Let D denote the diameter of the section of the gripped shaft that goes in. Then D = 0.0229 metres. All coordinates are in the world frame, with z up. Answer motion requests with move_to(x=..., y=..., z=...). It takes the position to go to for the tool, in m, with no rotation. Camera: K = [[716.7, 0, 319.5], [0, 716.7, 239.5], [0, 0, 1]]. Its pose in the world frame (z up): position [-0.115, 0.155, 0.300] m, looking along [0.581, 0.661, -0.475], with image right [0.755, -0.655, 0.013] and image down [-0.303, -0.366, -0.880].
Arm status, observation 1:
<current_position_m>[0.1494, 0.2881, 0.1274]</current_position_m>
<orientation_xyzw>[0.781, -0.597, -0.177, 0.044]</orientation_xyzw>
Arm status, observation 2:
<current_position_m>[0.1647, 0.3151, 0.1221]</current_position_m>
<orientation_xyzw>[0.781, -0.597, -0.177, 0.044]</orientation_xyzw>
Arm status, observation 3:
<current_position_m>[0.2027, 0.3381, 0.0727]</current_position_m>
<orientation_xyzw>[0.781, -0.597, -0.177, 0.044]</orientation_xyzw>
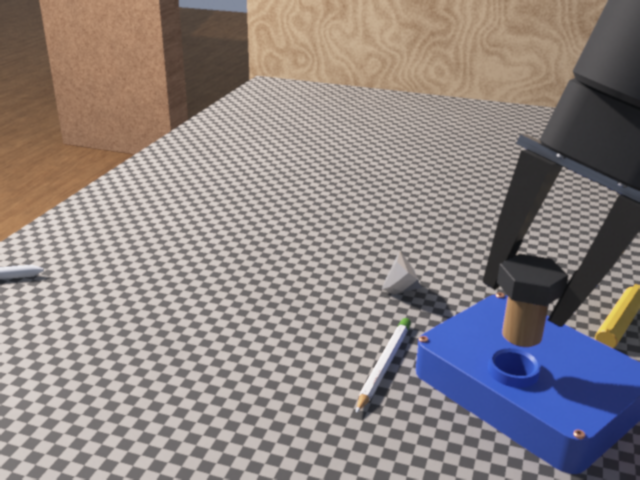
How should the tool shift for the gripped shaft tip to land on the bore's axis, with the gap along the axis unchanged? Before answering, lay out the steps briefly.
Now at [0.2027, 0.3381, 0.0727]
Move by [-0.0009, 0.0011, 0.0000]
x: 0.2027 - 0.0009 = 0.2018
y: 0.3381 + 0.0011 = 0.3392
z: 0.0727 + 0.0000 = 0.0727
So: move_to(x=0.2018, y=0.3392, z=0.0727)
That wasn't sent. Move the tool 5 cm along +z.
move_to(x=0.2027, y=0.3381, z=0.1227)
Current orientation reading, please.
[0.781, -0.597, -0.177, 0.044]
